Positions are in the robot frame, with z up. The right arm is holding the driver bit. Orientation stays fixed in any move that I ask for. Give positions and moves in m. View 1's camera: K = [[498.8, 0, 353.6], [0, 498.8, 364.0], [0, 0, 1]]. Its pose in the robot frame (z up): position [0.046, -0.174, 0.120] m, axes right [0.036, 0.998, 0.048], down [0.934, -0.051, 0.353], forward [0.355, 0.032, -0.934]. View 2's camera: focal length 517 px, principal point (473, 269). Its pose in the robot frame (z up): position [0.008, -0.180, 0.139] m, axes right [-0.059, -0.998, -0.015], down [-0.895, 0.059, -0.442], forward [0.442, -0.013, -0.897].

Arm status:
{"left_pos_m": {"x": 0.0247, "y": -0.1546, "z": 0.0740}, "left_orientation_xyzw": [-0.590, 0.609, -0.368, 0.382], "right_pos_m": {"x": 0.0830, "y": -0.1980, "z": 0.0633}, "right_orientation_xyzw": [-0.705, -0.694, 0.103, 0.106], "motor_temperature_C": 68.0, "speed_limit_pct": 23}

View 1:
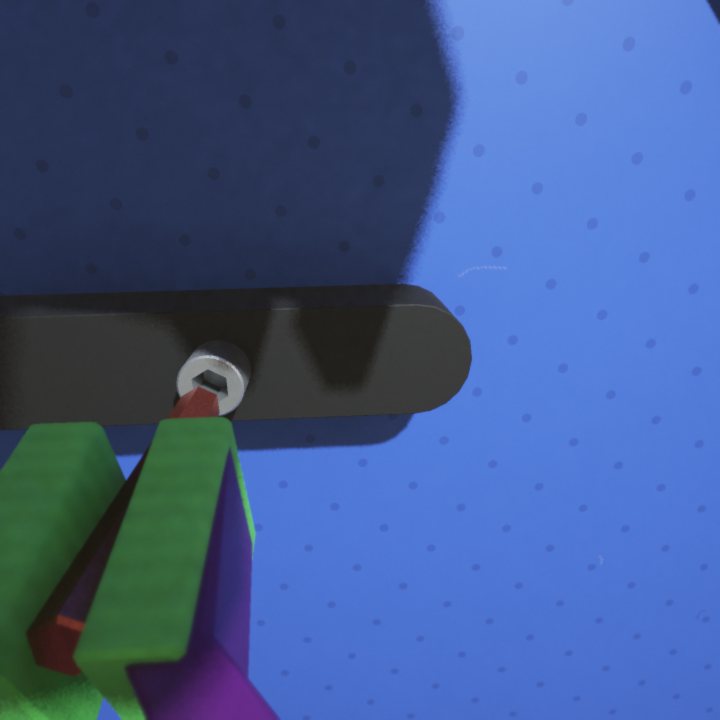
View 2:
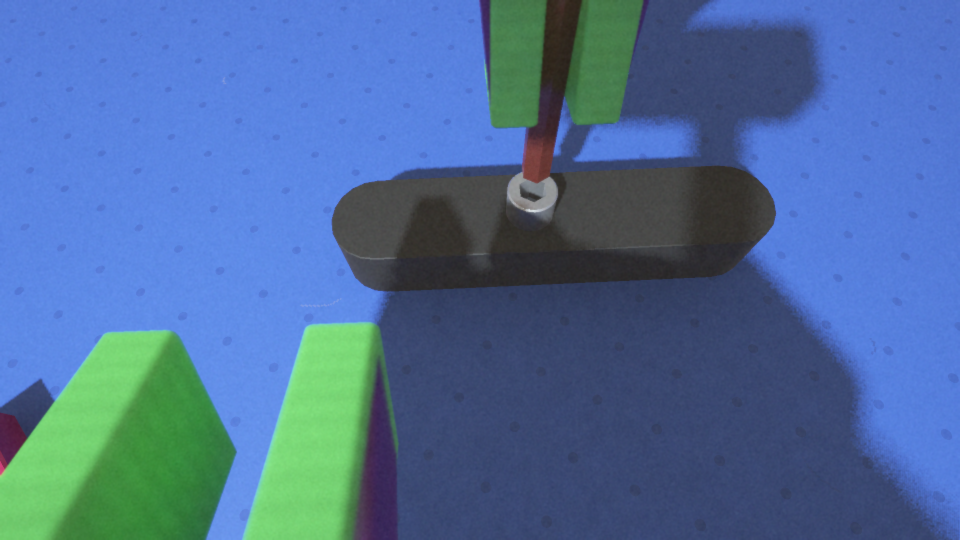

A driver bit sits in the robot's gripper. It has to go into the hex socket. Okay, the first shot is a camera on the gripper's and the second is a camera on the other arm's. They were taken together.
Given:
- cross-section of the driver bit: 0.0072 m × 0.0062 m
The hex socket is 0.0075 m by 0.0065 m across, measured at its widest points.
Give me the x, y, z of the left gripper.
{"x": 0.0247, "y": -0.1546, "z": 0.0740}
